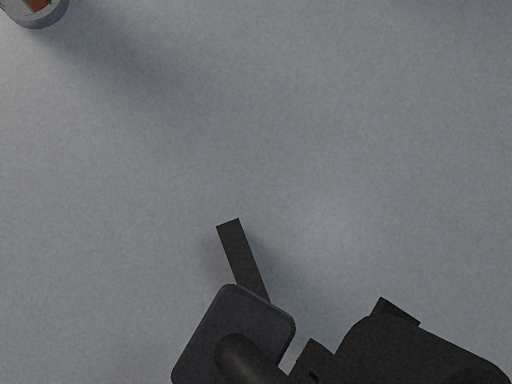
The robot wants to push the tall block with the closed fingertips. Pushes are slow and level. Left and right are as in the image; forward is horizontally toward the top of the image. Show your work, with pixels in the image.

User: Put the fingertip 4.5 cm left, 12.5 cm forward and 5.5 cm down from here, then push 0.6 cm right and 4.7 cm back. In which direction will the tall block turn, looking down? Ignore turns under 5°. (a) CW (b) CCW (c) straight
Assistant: Center of mass: (245, 266)
Path: (233, 176) to (241, 237)
The line of the push goes through the center of mass.
That leaves almost no lever to turn it.
Answer: c
